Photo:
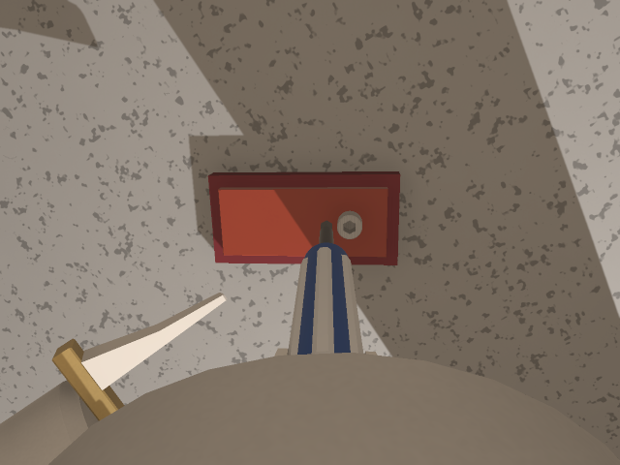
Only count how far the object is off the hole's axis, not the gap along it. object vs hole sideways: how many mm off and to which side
10.0 mm, left
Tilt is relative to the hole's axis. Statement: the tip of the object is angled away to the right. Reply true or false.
false
